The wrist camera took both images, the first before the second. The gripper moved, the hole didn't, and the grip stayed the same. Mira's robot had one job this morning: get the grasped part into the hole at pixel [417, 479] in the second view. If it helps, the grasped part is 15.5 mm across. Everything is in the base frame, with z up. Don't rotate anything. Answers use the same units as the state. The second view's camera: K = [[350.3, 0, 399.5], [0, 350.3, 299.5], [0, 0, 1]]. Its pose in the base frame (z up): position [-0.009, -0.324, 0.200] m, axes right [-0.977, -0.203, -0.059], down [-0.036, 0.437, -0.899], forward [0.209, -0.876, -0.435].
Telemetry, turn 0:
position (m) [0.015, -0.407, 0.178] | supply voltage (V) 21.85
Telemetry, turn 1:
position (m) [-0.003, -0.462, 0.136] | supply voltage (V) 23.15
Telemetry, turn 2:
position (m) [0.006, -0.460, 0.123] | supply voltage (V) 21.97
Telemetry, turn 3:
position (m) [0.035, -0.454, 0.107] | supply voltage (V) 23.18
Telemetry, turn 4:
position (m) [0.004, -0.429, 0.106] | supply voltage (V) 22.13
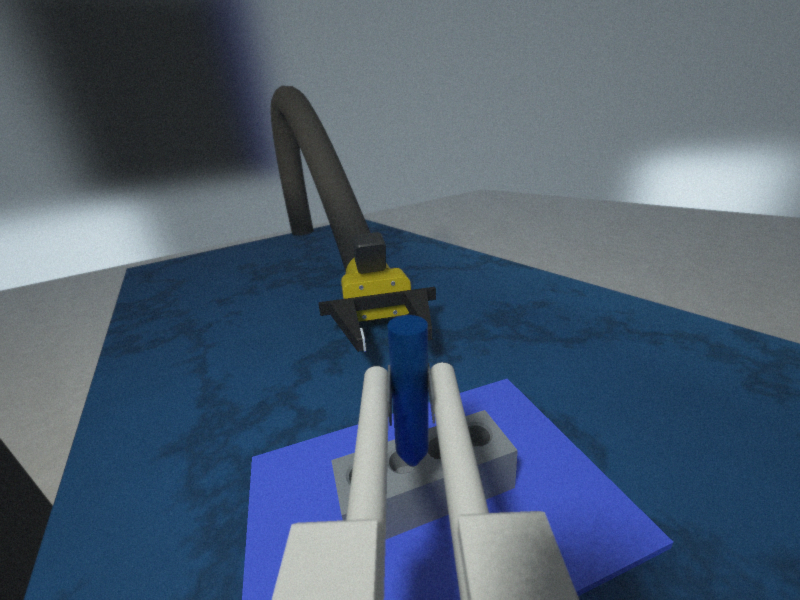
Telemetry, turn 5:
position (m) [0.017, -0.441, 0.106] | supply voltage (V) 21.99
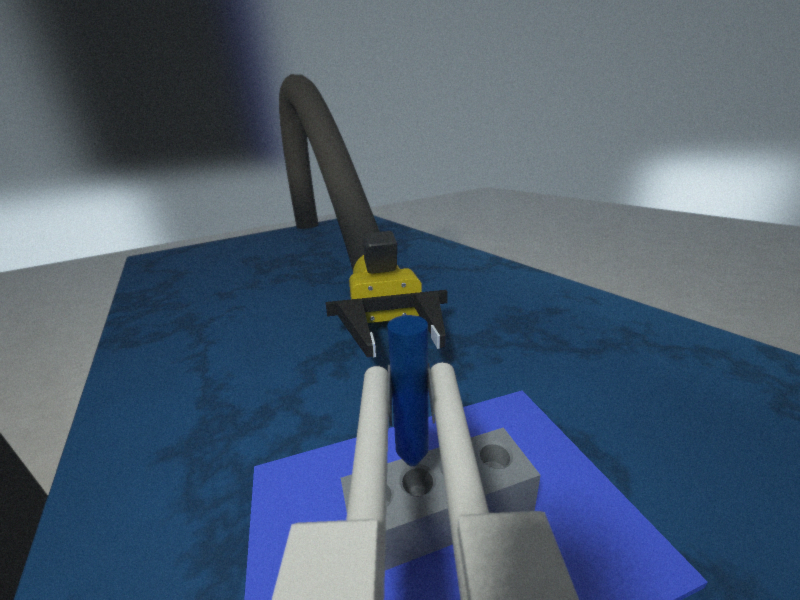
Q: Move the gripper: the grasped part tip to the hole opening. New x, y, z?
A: [0.016, -0.447, 0.085]

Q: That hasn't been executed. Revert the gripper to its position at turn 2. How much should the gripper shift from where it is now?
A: [-0.011, -0.019, 0.017]

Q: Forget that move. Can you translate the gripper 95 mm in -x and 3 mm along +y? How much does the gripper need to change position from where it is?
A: [-0.095, 0.003, 0.000]
